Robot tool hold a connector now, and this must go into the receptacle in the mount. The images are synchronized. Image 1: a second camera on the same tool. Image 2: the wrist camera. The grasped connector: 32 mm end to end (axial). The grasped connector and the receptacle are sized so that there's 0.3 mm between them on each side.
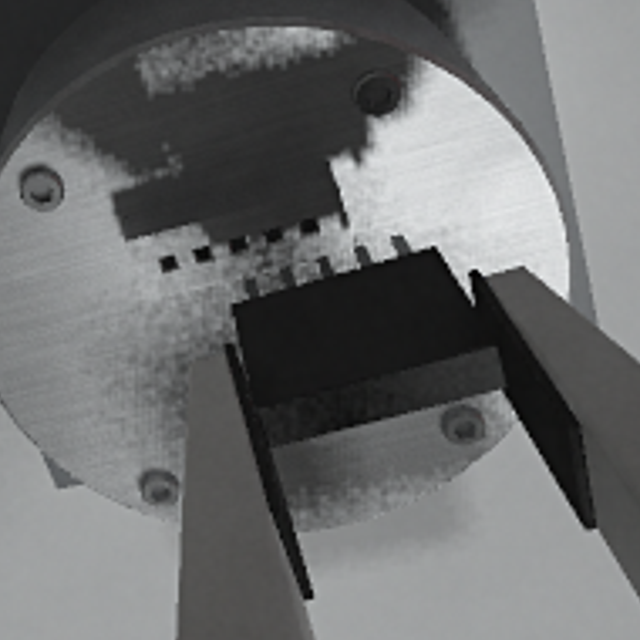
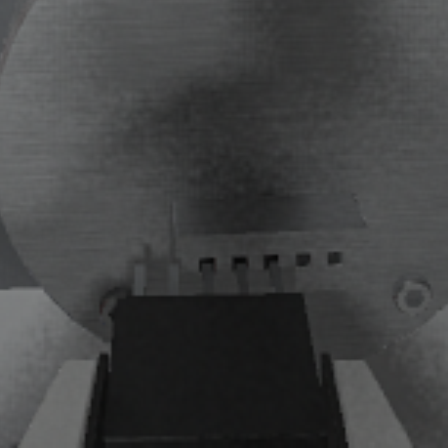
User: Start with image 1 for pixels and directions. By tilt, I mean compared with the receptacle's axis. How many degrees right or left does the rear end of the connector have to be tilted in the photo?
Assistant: 3° left.
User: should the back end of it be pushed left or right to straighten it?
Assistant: left
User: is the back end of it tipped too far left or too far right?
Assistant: right
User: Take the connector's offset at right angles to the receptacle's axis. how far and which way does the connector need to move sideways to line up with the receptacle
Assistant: 10.8 mm left
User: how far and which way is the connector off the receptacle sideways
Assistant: 10.8 mm right
